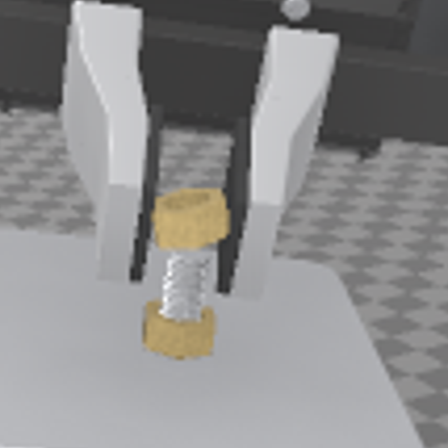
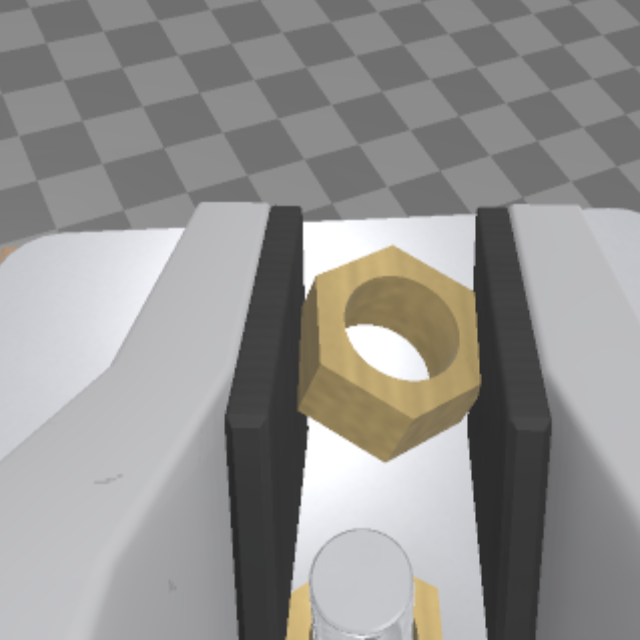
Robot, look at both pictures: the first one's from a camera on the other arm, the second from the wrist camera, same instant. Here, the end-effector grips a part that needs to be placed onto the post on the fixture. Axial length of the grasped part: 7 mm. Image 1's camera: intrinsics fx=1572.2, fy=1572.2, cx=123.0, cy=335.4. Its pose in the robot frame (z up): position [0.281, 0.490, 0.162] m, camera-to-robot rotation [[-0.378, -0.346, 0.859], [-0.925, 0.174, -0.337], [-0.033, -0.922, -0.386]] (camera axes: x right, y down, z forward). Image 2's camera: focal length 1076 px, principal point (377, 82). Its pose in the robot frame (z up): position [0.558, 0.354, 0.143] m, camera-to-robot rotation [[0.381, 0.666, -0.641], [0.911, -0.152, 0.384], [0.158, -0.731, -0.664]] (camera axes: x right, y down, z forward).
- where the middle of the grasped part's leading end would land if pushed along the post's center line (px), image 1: (186, 275)
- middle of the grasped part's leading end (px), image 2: (375, 374)
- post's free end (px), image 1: (190, 252)
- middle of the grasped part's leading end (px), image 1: (192, 236)
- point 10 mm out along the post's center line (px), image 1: (198, 201)
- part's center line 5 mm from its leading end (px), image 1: (188, 210)
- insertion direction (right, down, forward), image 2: [0.00, 0.73, 0.68]
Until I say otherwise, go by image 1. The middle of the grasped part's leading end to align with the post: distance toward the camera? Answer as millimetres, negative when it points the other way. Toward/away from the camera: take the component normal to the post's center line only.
-12.6
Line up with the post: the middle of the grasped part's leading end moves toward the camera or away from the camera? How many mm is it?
away, 12.6 mm
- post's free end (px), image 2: (361, 578)
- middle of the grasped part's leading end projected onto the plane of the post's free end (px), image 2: (375, 422)
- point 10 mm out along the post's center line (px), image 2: (359, 516)
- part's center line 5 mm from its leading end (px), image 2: (395, 339)
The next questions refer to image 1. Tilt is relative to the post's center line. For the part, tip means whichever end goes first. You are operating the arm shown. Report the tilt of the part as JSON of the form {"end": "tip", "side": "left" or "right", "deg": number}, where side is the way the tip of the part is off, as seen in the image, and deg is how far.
{"end": "tip", "side": "right", "deg": 17}
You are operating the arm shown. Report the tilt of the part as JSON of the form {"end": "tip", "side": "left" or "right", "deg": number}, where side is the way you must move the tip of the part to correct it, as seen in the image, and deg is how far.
{"end": "tip", "side": "left", "deg": 17}
